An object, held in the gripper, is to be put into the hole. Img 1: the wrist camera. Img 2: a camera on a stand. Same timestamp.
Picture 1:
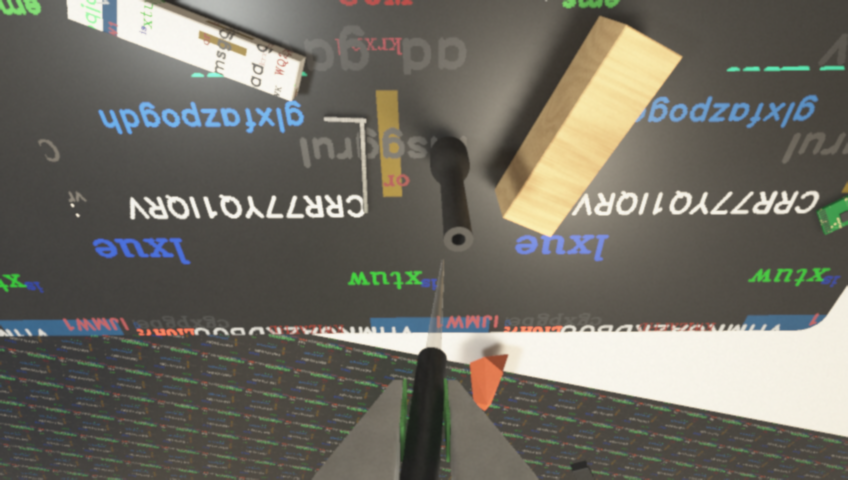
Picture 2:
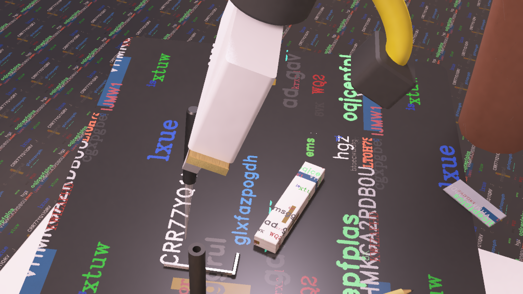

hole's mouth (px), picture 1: [458, 239]
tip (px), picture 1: [442, 260]
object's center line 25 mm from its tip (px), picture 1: [438, 298]
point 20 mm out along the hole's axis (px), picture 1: [462, 270]
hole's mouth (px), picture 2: [196, 249]
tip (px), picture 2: [185, 238]
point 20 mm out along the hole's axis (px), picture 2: [196, 230]
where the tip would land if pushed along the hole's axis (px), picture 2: [185, 241]
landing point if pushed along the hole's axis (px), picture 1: [442, 257]
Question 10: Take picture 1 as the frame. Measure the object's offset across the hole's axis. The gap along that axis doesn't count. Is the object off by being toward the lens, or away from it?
Away from the lens, 8.2 mm.
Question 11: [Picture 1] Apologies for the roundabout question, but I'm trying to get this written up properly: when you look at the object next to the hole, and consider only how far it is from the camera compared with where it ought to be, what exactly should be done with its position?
Move it closer to the camera
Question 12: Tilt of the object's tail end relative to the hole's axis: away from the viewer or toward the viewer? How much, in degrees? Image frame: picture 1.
4 degrees toward
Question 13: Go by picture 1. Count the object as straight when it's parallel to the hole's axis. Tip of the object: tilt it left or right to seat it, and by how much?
Left by 5°
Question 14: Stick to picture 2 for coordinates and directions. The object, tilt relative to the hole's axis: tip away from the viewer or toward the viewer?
toward
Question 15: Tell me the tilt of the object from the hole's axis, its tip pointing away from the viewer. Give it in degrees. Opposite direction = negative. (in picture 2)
-5
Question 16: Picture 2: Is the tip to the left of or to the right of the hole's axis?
left
